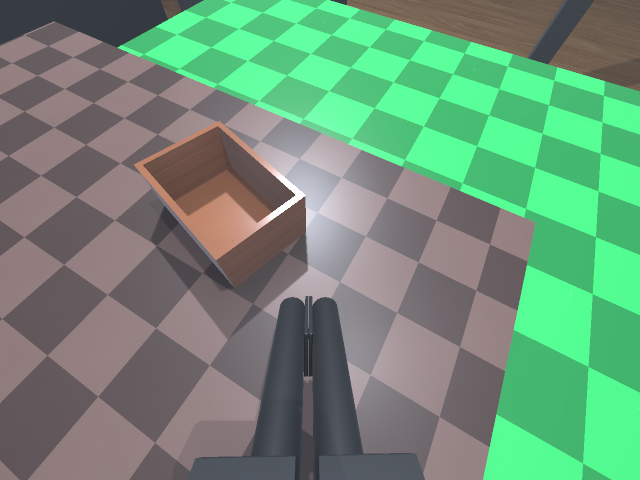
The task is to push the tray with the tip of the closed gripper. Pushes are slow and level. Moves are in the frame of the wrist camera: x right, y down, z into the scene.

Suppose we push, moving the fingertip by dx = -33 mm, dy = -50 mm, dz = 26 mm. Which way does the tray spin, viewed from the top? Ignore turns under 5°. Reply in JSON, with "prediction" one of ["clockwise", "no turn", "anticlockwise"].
{"prediction": "no turn"}

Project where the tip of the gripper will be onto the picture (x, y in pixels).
(256, 220)

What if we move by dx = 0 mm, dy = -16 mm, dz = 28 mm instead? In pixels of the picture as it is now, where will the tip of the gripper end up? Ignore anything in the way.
(310, 276)

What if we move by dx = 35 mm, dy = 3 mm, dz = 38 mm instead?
(365, 303)
